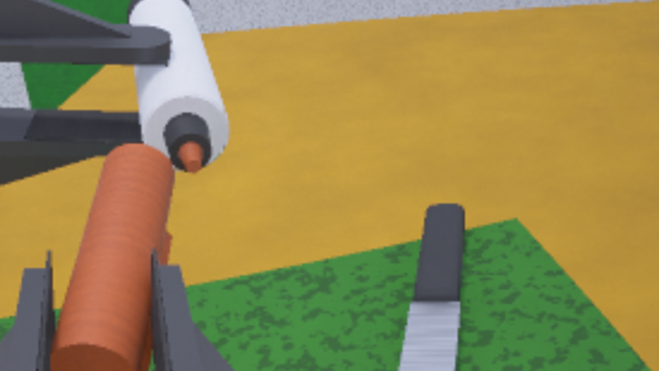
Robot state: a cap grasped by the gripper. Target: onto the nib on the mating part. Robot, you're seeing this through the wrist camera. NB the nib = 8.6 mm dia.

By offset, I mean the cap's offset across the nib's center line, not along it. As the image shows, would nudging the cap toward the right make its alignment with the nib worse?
No
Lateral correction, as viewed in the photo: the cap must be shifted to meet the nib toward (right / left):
Right
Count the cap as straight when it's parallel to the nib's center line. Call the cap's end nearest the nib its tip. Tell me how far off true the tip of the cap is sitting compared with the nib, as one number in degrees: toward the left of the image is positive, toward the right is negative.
-12°
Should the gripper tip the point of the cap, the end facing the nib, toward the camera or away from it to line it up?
Away from it
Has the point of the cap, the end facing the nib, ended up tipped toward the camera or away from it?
Toward the camera
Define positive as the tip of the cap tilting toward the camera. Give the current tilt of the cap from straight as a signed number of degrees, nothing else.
7
